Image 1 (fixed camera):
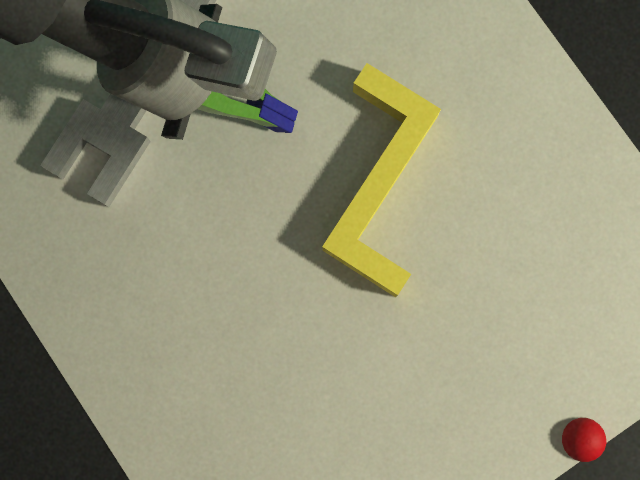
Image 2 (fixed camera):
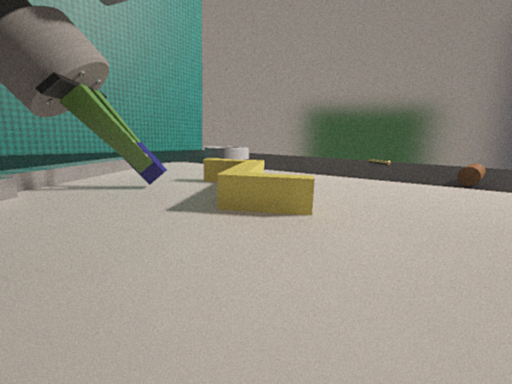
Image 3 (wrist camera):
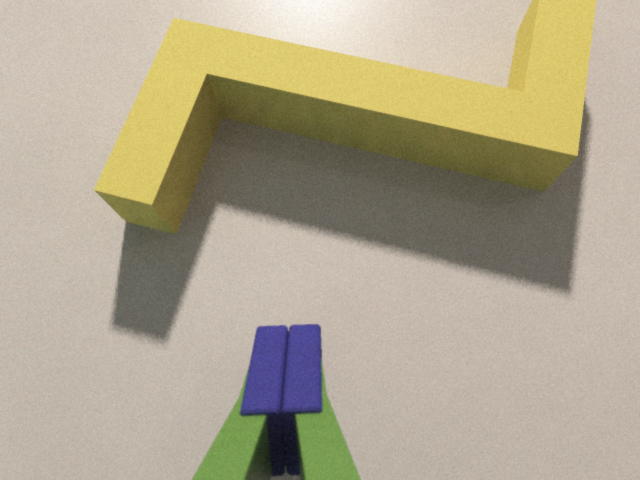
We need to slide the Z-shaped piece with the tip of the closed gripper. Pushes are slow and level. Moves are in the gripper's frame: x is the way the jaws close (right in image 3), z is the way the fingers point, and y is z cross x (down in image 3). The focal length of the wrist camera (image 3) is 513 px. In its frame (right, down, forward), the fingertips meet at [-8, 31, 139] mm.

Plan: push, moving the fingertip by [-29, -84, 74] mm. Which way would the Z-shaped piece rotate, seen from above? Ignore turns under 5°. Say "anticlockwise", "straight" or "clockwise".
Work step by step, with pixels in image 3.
The push goes from [290, 353] to [202, 25].
In image 3, it goes mostly up.
The center of mass is at [360, 105].
The push's line passes left of the center of mass.
Pushing up, left of the center of mass, turns it clockwise.
Answer: clockwise
